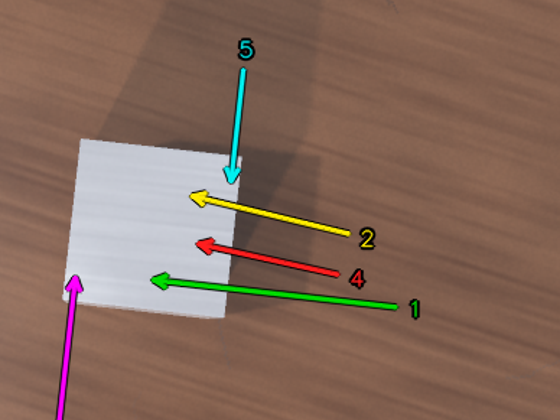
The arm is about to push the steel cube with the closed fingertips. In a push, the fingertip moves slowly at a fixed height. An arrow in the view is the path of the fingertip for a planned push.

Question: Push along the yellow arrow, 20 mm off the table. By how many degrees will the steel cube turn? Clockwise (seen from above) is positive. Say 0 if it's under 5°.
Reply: -18
